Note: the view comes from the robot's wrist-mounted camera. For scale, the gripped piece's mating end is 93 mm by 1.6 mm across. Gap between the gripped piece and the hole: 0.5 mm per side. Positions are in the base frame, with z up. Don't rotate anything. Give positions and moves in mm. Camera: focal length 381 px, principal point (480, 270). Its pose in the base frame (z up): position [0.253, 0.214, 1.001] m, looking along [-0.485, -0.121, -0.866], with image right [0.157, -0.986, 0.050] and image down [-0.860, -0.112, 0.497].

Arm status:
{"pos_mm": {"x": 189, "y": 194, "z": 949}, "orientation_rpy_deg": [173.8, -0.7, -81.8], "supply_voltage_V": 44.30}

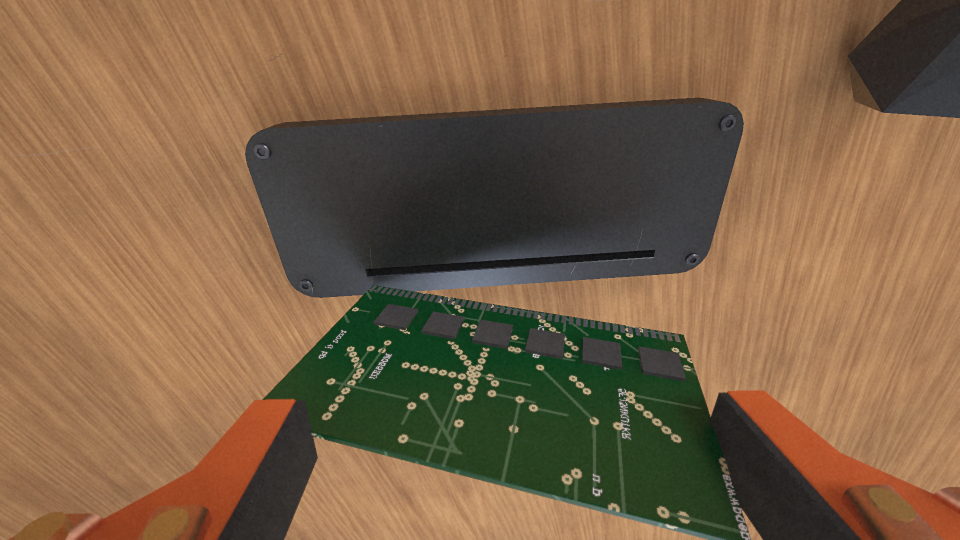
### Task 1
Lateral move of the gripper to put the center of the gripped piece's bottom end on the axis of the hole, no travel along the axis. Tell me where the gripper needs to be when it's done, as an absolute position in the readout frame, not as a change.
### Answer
{"x": 196, "y": 195, "z": 949}

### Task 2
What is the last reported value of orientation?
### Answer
[173.8, -0.7, -81.8]
